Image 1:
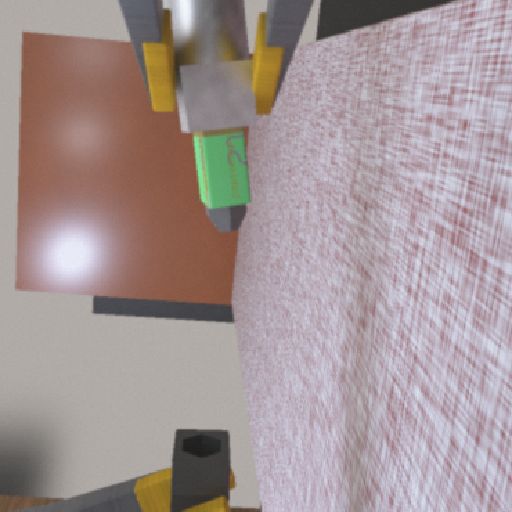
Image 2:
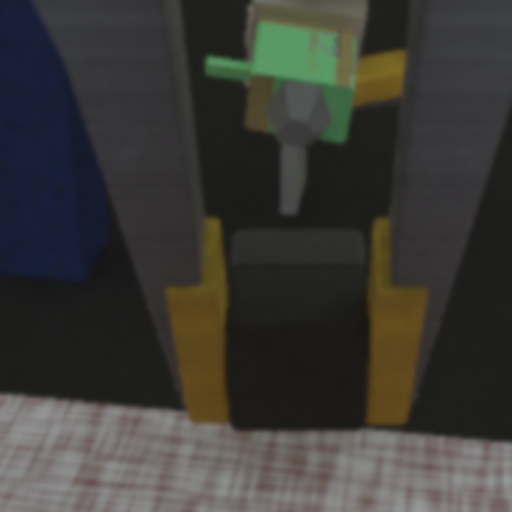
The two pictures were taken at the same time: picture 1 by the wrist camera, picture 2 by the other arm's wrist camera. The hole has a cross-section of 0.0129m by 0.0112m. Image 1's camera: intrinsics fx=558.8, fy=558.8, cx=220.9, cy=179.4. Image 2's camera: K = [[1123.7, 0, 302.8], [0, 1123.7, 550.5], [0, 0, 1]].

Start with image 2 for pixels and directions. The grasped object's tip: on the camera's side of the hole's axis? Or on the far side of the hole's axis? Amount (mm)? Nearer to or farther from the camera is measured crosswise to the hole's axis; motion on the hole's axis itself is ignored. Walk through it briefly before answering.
Image 2: tip at (296, 133), hole at (298, 282)
Image 1: tip at (228, 229), hole at (201, 445)
Let g be the gap along the axis, d the offset away from image 2's camera, and s the offset to the right in image 2
s ≈ -0.4 mm
In image 2 it looks 26.9 mm out along the axis: 0.5 g - 0.86 d = 26.9
In image 1 it looks 54.9 mm out along the axis: 0.87 g - 0.49 s = 54.9
Solving: g = 62.9 mm, d = 5.3 mm
Answer: Far side, 5.3 mm
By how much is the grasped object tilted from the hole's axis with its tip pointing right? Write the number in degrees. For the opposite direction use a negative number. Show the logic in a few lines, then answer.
Tip at (296, 133)
30 mm back along its center line: (304, 49)
If it were straight, that would be at (297, 71)
The difference has a component of 6.4 px right
At about 4.93 px/mm, that's 6.4 / 4.93 = 1.3 mm
Its back end leans asin(1.3 / 30) = 2° that way, so its tip points left
Answer: -2
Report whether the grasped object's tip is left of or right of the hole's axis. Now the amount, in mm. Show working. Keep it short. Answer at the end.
Tip at (296, 133), hole at (298, 282)
Gap along the axis ≈ 62.7 mm
Pushed straight in, it lands at (295, 315)
Its miss has a component of 2.8 px left
Scale that way ≈ 7.0 px/mm
Offset = 2.8 / 7.0 = 0.4 mm
Answer: Left, 0.4 mm
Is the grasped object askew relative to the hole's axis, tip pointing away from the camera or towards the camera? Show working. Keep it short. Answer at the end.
Tip at (296, 133)
30 mm back along its center line: (304, 49)
If it were straight, that would be at (297, 71)
The difference has a component of 22.4 px towards the camera
At about 5.06 px/mm, that's 22.4 / 5.06 = 4.4 mm
Its back end leans asin(4.4 / 30) = 8° that way, so its tip points away from the camera
Answer: Away
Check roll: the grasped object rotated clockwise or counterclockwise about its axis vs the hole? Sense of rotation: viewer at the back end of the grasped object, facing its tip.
Counterclockwise
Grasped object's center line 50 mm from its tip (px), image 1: (208, 49)
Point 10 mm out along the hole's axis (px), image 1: (203, 411)
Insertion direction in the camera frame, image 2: [0.00, 0.69, -0.72]
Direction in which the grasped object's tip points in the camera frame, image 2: [-0.05, 0.79, -0.61]
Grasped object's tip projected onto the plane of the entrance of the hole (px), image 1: (220, 445)
